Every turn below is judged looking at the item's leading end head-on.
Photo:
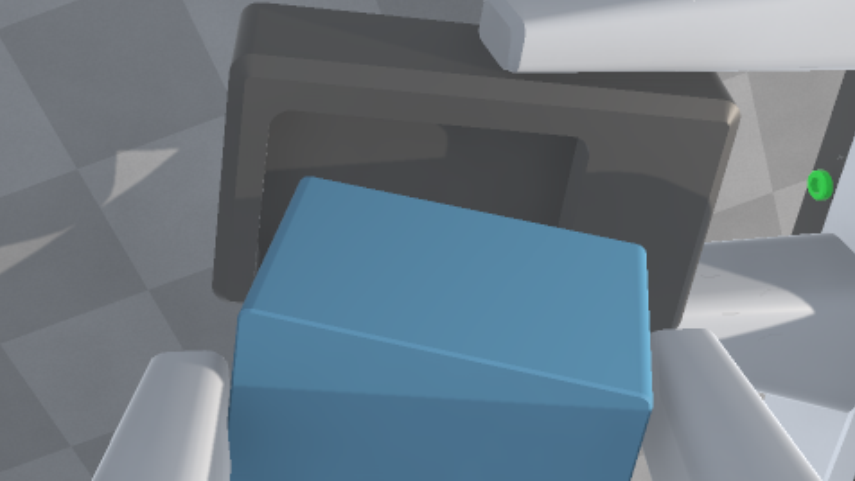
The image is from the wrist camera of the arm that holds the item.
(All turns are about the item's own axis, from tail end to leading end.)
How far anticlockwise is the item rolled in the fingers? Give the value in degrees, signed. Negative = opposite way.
9
